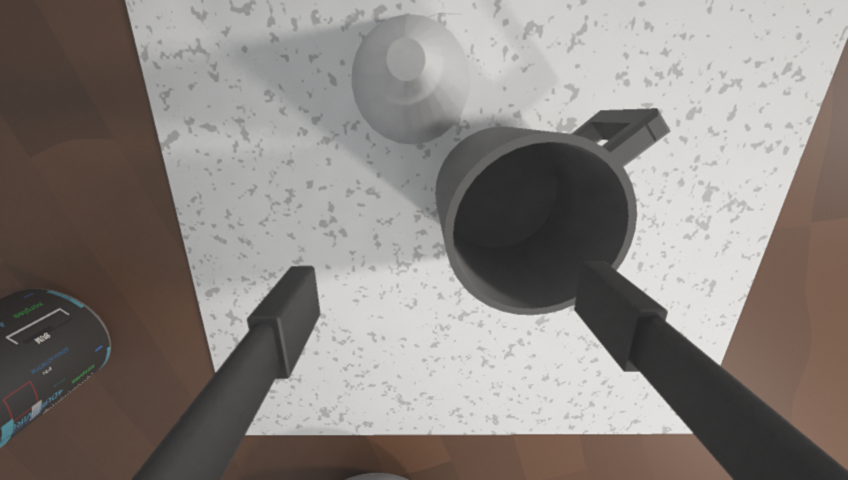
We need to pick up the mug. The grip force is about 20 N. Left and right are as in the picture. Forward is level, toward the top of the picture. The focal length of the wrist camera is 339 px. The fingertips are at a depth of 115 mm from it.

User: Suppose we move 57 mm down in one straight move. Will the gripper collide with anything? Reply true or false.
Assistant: false

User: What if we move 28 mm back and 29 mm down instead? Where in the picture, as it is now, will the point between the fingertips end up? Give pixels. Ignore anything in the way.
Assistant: [441, 313]

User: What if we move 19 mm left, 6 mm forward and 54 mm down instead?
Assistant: [398, 225]

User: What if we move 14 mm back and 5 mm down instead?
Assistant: [446, 315]

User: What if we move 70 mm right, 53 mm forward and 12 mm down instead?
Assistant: [664, 124]
